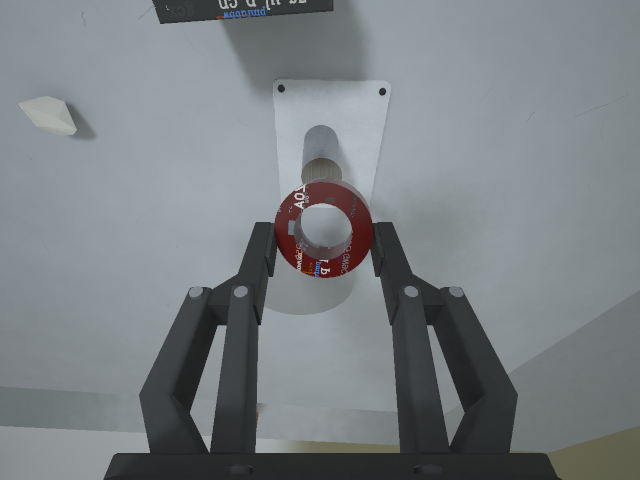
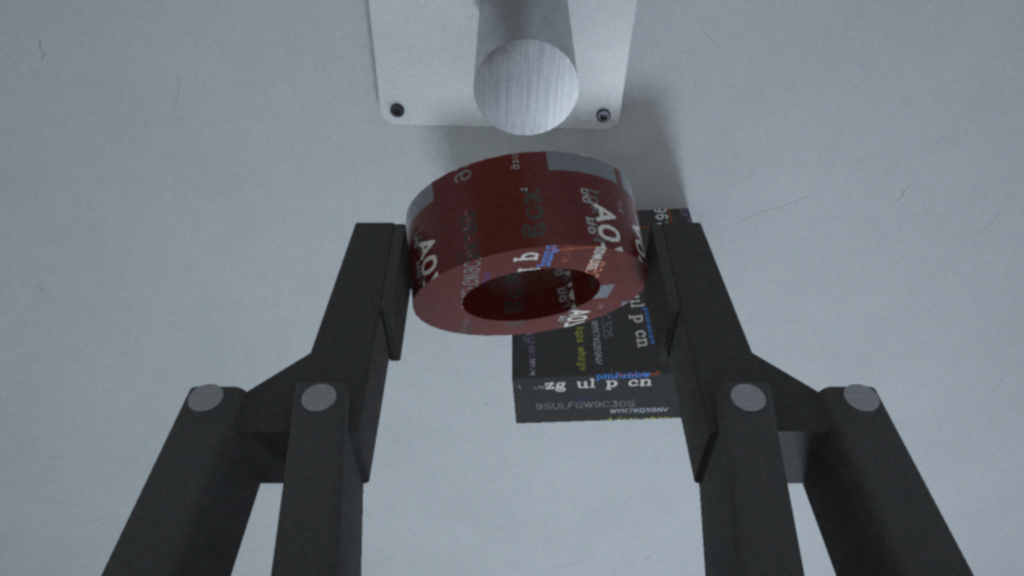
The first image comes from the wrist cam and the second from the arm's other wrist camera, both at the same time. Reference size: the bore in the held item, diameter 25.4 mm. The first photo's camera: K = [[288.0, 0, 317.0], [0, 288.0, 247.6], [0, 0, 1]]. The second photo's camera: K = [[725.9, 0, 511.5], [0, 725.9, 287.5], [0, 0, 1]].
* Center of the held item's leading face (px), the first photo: (326, 222)

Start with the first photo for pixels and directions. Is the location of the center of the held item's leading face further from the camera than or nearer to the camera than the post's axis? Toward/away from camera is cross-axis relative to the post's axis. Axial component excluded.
Nearer

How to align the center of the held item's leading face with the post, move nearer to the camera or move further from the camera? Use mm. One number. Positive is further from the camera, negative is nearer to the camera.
1.1
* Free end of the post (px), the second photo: (525, 89)
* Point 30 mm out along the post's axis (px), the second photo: (528, 163)
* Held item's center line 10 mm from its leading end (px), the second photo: (526, 260)
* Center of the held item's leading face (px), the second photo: (519, 212)

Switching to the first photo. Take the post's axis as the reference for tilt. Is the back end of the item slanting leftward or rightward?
It slants leftward.
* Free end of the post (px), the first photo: (321, 177)
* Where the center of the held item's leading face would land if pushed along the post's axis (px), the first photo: (324, 175)

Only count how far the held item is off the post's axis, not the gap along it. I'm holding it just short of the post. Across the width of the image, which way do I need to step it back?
To the left.

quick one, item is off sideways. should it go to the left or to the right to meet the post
to the left
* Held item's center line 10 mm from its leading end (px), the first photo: (324, 228)

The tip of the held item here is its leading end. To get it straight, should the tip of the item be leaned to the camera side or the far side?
Lean it 24° to the camera side.

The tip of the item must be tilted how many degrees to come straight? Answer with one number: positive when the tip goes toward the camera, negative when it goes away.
+24°
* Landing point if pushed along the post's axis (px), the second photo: (517, 94)
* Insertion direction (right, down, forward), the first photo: [0.00, -0.70, 0.72]
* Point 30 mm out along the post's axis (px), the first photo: (322, 206)
